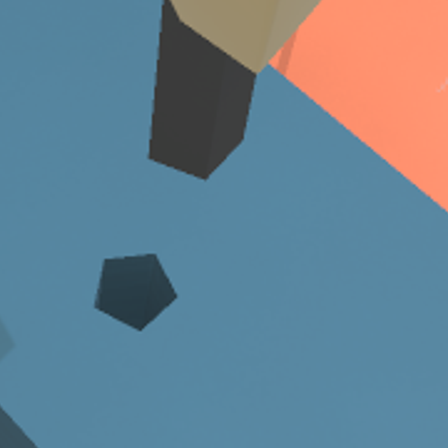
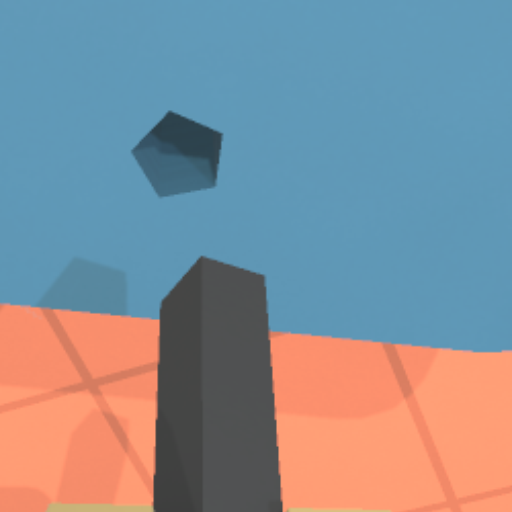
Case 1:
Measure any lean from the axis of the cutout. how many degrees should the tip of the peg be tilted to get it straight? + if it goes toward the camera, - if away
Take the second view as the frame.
-2°
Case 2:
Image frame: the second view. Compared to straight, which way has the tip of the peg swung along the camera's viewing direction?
Toward the camera
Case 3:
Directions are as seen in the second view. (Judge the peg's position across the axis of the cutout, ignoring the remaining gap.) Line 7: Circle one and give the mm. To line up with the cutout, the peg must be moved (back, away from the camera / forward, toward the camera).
Back, away from the camera, 0.6 mm
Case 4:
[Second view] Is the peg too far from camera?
No
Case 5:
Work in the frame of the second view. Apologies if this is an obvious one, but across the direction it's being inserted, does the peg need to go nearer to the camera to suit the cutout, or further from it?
further
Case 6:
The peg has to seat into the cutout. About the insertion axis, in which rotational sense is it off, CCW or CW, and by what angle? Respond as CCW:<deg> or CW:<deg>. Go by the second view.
CCW:5
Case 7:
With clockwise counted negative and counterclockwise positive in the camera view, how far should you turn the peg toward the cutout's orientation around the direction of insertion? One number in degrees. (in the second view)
-5°
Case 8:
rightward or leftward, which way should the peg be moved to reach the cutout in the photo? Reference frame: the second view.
leftward
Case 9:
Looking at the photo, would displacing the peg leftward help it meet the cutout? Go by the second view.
Yes
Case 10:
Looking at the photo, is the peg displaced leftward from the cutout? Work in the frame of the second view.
No
